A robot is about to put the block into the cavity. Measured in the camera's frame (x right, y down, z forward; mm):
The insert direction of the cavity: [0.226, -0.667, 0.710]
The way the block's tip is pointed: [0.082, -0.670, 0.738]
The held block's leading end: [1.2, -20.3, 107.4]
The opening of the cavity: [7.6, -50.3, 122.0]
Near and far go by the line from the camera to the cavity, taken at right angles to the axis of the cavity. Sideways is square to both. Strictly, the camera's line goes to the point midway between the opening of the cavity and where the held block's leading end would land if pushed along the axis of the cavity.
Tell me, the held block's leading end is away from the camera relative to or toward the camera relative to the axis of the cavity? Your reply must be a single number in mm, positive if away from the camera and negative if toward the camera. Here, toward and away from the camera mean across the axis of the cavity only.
10.8
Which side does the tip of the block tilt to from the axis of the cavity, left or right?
Left
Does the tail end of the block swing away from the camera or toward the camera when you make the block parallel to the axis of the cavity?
Away
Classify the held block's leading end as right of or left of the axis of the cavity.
Right
